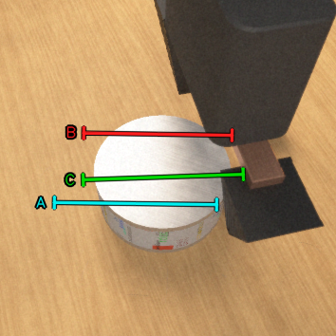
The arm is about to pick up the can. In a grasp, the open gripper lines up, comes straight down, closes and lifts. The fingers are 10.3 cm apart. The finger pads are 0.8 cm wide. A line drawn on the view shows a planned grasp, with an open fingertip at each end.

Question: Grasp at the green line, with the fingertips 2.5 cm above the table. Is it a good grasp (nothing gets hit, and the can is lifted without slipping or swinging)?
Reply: Yes.
